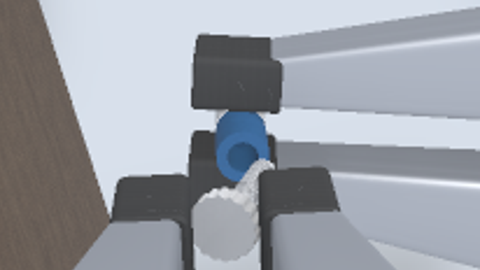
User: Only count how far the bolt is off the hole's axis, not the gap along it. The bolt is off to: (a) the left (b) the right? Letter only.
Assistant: b
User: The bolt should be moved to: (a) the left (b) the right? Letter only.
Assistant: a
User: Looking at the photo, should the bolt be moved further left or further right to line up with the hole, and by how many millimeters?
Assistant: Further left, 3.1 mm
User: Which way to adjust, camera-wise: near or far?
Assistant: Far.
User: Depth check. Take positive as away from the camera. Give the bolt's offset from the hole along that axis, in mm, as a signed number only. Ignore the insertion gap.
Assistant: -7.0
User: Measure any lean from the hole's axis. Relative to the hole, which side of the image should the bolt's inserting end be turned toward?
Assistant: Left
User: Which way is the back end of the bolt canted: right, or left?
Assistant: It's canted left.
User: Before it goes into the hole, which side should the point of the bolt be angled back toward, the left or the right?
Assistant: It should be angled back toward the left.
